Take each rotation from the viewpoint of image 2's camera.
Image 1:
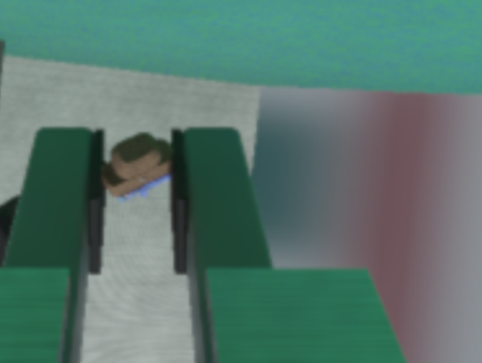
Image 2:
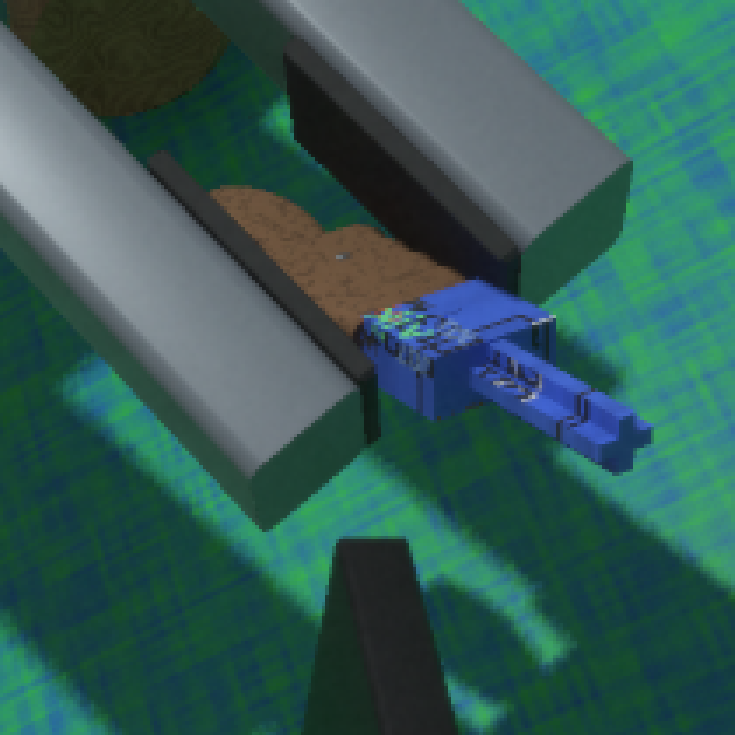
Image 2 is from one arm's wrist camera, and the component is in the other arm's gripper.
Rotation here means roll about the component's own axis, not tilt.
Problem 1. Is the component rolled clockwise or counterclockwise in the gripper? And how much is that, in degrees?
25° clockwise
